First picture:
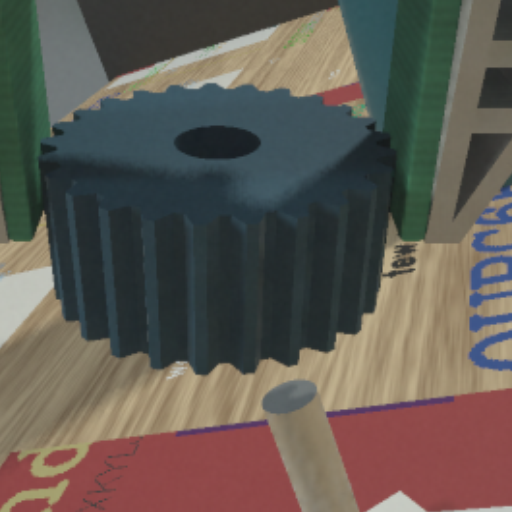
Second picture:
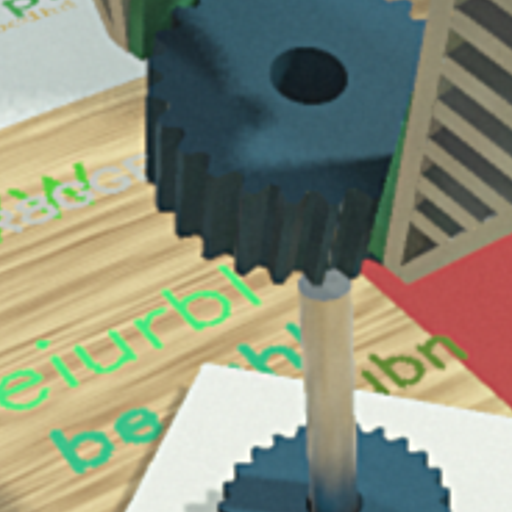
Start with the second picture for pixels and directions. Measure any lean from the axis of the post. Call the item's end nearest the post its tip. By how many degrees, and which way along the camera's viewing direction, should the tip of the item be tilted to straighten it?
19° toward the camera
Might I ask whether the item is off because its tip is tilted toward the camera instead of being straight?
No
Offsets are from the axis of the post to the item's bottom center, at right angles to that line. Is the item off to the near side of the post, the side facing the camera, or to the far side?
far
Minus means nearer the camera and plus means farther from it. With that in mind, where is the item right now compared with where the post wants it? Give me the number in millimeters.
+0.8 mm
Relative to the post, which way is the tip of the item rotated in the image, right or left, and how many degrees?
Left, 8 degrees
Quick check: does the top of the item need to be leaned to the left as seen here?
Yes.
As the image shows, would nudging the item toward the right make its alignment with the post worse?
No
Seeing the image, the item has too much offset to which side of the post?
The left
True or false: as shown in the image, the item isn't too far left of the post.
False
